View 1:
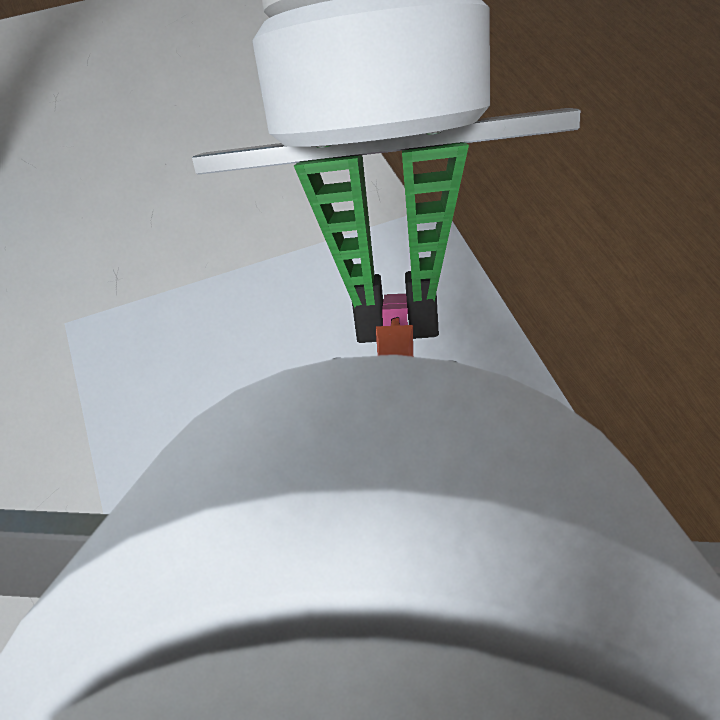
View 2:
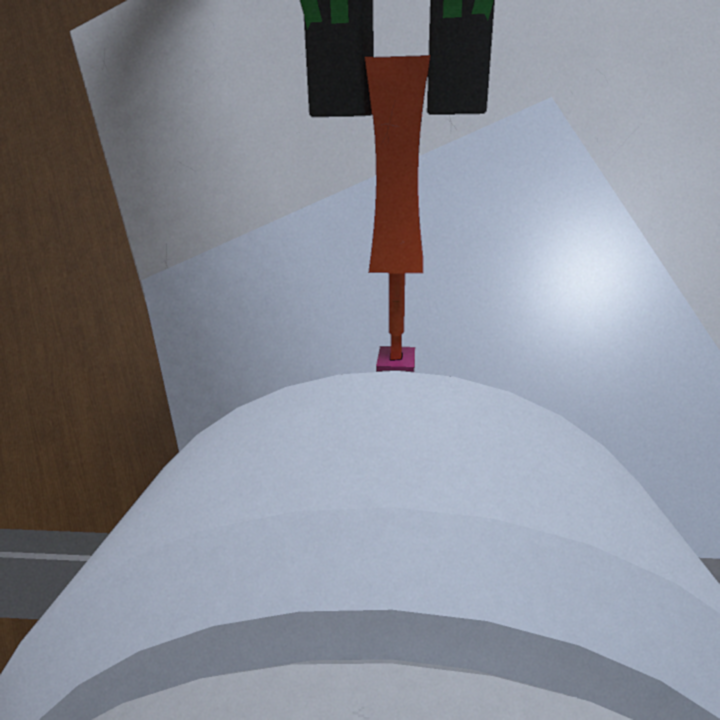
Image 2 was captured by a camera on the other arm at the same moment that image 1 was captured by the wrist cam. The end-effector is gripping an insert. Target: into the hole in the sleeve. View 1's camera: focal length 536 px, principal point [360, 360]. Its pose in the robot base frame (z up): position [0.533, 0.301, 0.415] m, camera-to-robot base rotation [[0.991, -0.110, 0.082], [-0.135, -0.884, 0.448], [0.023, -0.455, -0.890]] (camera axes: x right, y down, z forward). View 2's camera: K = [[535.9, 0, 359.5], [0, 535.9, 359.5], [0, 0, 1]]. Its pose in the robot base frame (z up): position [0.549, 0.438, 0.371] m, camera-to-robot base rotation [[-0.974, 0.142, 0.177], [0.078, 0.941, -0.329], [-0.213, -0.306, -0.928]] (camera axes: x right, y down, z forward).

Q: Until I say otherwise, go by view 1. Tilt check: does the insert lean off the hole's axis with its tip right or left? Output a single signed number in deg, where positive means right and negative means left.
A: 0
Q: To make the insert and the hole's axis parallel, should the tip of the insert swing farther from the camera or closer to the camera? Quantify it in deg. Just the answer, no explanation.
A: 0 deg
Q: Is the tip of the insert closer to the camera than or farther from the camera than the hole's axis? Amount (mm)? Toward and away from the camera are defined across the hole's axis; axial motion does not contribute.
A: 0 mm
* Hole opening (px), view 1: [395, 324]
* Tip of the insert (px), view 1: [395, 324]
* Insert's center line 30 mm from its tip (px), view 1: [394, 352]
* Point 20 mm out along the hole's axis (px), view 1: [394, 342]
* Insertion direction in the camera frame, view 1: [0.07, -0.35, 0.94]
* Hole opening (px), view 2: [396, 355]
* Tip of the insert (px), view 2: [396, 355]
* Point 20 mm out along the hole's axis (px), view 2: [397, 273]
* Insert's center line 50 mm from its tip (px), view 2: [398, 124]
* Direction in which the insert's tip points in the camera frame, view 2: [0.02, 0.91, 0.42]
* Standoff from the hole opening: 0 mm
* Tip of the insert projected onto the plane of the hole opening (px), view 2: [396, 356]
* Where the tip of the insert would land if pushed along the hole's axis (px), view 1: [395, 324]
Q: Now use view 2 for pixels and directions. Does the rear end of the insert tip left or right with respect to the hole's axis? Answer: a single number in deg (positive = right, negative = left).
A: 0
